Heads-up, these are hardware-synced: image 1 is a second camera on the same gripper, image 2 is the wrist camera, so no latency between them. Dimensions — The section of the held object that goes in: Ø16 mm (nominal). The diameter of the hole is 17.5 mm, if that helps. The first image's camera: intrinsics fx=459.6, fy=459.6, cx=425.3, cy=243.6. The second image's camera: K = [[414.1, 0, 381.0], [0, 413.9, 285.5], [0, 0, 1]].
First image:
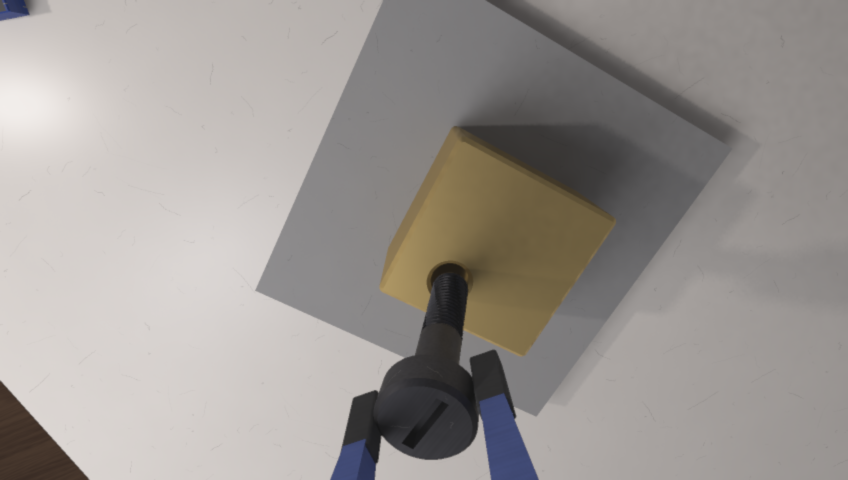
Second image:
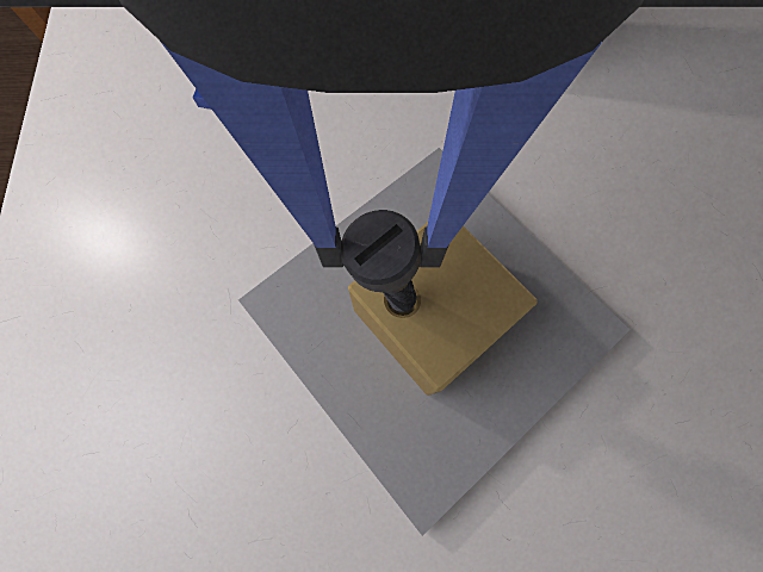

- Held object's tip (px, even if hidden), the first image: (450, 287)
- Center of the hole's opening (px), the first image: (449, 282)
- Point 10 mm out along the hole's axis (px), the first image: (451, 291)
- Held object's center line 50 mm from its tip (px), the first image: (437, 356)
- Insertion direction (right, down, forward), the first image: [0.00, -0.33, 0.95]
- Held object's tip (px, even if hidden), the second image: (402, 298)
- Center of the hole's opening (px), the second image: (402, 299)
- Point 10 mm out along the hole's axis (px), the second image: (403, 295)
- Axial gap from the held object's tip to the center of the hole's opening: 0.45 cm
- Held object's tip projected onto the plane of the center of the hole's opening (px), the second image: (402, 300)
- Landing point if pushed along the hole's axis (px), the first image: (450, 283)
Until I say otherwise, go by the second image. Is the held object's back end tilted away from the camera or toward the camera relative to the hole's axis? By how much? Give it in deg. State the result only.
Toward, 3 deg
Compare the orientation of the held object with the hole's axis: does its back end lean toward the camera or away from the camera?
Toward
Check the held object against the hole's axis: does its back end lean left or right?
Left
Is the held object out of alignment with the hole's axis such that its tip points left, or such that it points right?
Right
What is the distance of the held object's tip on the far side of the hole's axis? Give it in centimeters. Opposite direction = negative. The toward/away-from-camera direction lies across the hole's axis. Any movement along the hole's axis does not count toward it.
-0.04
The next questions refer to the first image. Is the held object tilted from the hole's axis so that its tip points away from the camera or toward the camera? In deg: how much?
Toward, 3 deg
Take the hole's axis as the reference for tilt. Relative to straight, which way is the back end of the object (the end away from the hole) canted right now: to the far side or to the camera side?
Far side
